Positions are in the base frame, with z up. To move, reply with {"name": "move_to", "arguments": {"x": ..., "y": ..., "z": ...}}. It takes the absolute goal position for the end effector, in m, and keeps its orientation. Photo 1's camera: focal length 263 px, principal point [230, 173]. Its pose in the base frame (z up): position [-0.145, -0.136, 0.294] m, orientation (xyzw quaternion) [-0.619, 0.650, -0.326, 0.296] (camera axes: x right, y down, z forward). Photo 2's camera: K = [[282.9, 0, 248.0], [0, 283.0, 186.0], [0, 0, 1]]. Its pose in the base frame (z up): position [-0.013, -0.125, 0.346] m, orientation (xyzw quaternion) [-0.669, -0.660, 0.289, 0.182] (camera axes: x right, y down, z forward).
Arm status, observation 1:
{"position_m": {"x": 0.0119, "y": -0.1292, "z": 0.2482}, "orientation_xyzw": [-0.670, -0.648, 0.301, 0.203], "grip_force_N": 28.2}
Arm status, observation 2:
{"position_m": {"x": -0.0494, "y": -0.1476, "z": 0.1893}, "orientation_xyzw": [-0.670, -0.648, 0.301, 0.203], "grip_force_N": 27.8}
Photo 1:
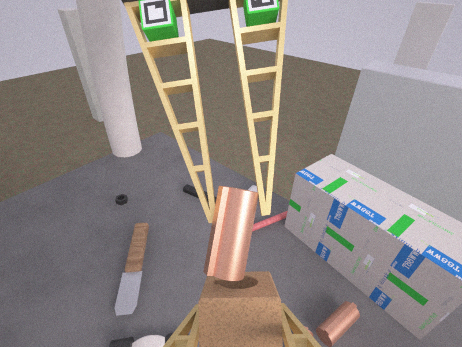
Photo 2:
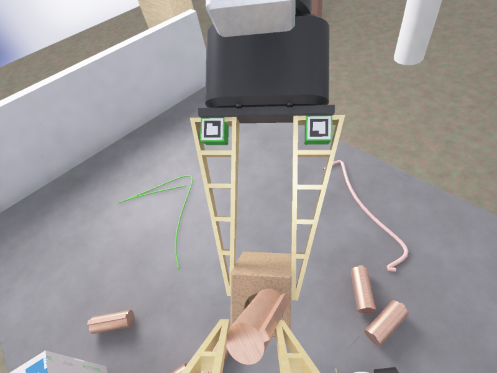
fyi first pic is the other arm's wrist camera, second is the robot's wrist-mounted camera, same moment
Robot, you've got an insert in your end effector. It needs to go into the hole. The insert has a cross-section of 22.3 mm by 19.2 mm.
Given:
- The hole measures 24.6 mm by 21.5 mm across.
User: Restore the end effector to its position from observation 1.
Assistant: {"name": "move_to", "arguments": {"x": 0.0119, "y": -0.1292, "z": 0.2482}}
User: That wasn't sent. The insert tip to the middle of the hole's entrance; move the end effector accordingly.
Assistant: {"name": "move_to", "arguments": {"x": -0.0486, "y": -0.1545, "z": 0.1797}}
